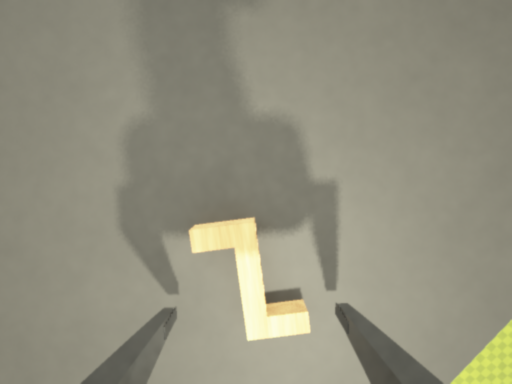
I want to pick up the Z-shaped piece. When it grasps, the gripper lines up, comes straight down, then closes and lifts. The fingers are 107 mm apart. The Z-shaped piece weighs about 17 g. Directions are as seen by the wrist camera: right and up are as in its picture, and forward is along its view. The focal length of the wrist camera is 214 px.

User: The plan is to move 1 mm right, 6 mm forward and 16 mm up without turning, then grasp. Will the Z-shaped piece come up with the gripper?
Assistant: Yes.

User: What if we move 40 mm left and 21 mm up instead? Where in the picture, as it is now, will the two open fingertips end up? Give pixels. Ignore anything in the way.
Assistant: (117, 281) and (276, 278)

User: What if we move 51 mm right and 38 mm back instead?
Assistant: (252, 355) and (465, 349)

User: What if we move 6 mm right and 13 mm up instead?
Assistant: (186, 292) and (344, 288)

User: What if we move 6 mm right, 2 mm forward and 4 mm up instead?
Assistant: (186, 304) and (341, 300)

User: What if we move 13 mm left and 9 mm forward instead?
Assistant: (162, 304) and (311, 301)
